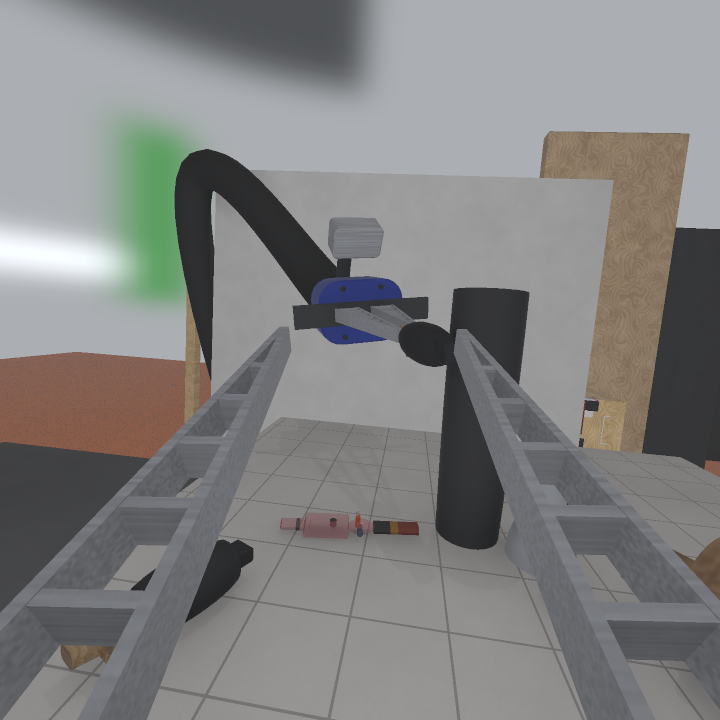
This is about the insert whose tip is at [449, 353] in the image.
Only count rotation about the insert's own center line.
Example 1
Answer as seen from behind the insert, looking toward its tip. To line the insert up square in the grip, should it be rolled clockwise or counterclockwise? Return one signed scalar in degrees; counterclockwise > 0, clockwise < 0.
+10
